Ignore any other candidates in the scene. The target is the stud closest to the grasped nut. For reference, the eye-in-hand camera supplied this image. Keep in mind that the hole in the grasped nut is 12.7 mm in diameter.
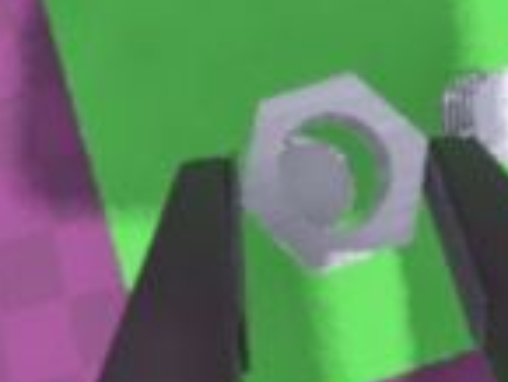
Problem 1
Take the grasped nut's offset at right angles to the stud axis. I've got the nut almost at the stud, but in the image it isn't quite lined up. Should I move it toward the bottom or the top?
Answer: bottom
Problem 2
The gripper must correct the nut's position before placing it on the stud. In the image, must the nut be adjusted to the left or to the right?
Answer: To the left
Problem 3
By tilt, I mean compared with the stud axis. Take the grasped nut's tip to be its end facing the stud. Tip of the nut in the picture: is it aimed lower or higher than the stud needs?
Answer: lower
